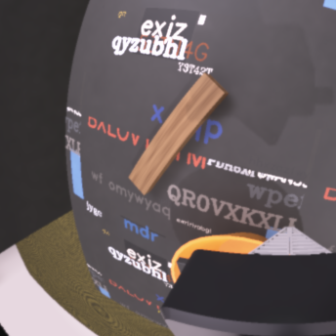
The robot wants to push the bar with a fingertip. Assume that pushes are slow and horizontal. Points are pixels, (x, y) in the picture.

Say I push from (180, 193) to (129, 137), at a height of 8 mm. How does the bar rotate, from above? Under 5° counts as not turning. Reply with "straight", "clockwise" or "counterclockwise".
clockwise
